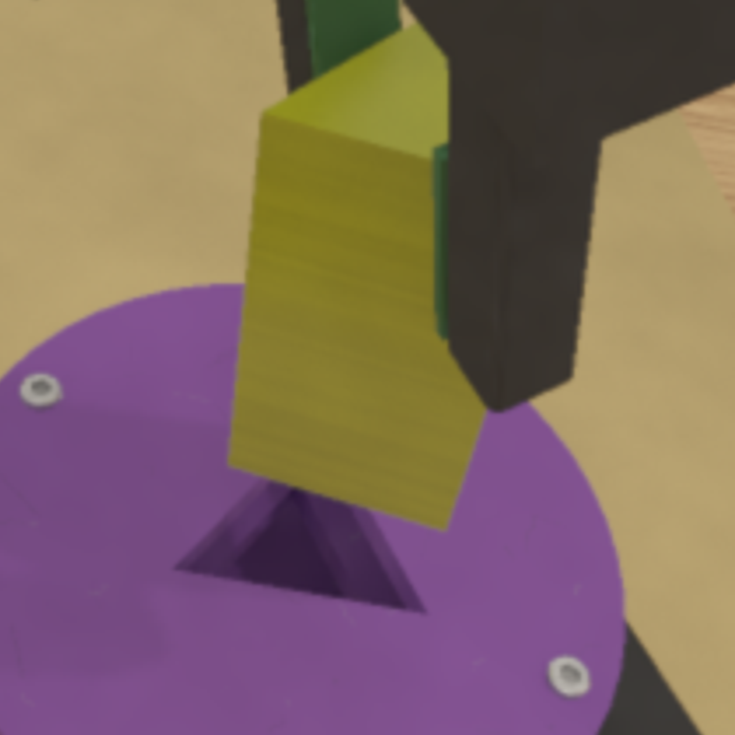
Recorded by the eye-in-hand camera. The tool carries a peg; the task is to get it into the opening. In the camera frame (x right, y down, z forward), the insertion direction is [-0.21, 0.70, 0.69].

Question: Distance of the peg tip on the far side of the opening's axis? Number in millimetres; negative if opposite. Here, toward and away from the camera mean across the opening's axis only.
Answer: -0.8
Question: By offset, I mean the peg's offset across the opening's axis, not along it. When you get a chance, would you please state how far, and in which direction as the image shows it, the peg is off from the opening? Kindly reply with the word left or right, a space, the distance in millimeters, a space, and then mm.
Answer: right 2.4 mm
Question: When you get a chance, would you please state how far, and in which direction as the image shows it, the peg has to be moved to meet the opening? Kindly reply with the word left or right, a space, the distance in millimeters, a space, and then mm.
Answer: left 2.4 mm
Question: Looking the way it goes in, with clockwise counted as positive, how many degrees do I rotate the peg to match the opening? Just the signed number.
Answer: -11
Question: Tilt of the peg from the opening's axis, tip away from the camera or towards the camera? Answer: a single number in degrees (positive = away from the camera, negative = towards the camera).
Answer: 7
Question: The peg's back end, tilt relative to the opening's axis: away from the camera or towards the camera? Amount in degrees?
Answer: Towards, 7 deg
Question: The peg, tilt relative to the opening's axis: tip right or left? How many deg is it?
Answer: Right, 4 deg
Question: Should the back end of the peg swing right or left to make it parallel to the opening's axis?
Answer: Right
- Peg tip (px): (353, 446)
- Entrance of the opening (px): (307, 530)
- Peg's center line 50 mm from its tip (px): (399, 231)
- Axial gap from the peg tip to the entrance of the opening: 25.1 mm
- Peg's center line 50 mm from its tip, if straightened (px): (437, 208)
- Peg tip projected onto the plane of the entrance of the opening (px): (320, 538)
